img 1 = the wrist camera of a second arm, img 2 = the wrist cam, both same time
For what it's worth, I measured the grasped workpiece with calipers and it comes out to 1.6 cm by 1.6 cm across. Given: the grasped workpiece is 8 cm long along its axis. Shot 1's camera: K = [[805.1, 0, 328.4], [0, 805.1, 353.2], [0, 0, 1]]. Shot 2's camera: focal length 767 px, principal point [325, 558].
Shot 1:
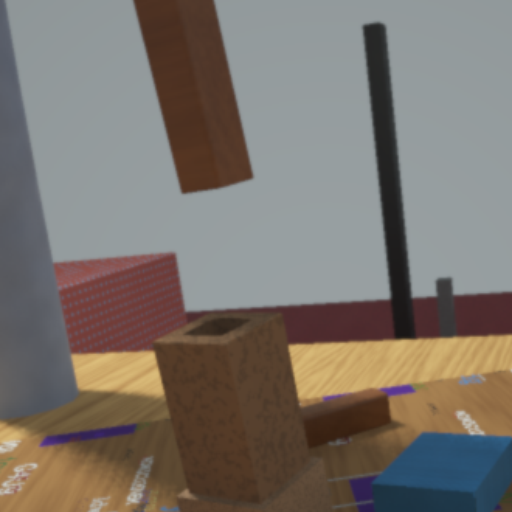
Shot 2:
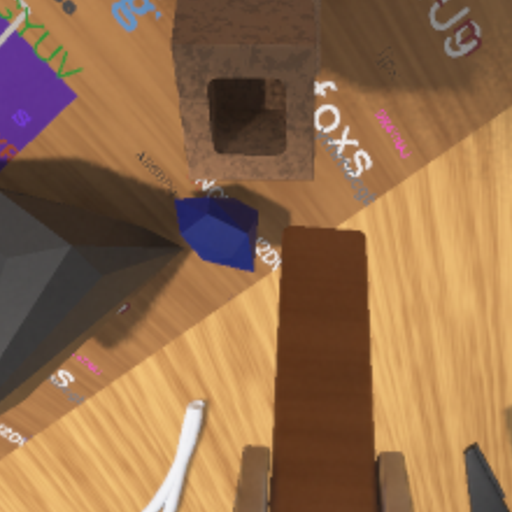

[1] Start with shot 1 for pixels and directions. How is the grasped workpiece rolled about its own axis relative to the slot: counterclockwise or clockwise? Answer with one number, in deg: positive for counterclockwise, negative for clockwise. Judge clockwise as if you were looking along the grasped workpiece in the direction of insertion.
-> -3.4
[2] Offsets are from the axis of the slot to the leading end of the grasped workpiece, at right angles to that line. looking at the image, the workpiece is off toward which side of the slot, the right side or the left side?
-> the right side
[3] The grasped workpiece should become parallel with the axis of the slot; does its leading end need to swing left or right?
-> Left
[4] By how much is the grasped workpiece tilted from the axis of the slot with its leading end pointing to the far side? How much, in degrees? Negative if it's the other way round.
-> -1.4
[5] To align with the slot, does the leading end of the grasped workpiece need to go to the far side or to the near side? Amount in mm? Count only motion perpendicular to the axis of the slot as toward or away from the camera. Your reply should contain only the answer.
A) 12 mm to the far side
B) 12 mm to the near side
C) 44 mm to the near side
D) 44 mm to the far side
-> A
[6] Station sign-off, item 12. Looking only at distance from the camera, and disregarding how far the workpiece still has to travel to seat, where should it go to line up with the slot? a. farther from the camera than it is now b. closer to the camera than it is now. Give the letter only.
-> a
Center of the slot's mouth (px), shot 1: [217, 326]
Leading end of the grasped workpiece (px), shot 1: [217, 186]
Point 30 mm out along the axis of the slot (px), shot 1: [197, 232]
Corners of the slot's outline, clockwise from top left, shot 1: [180, 335], [213, 318], [254, 318], [222, 336]
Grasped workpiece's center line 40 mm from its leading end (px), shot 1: [182, 37]
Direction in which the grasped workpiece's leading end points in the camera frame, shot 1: [0.20, 0.94, 0.29]
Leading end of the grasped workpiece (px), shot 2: [321, 263]
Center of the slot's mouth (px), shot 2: [248, 118]
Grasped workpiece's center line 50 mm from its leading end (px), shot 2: [320, 468]
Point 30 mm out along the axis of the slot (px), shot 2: [245, 203]
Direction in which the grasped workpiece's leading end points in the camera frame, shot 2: [0.00, -0.86, 0.51]
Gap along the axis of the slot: 43 mm
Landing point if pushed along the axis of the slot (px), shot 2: [315, 135]
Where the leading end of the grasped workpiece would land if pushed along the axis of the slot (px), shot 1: [248, 331]
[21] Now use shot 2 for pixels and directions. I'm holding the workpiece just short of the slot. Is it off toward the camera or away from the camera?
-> It's off away from the camera.
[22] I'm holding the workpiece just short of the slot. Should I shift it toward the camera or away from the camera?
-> I should shift it toward the camera.
